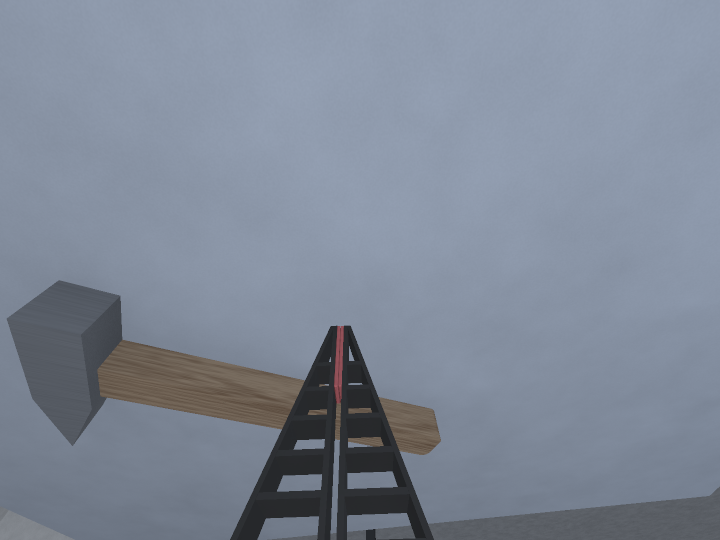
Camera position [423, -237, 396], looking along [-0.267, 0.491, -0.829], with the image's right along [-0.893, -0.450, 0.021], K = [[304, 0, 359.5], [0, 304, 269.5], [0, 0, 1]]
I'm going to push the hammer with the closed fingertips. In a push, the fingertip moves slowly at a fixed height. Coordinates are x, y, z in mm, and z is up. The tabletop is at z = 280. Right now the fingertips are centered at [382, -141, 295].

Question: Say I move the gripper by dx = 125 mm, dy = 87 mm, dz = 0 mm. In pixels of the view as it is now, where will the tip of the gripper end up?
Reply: [39, 370]

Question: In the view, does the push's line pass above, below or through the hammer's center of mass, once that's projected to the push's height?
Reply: Above it

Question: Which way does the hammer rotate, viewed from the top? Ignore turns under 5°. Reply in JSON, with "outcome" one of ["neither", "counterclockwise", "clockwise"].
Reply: {"outcome": "counterclockwise"}

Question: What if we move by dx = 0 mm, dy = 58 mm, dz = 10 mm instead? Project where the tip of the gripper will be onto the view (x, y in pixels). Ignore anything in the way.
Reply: [294, 418]

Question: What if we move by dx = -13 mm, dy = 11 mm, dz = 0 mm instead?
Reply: [355, 357]

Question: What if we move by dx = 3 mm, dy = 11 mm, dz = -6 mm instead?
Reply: [326, 338]
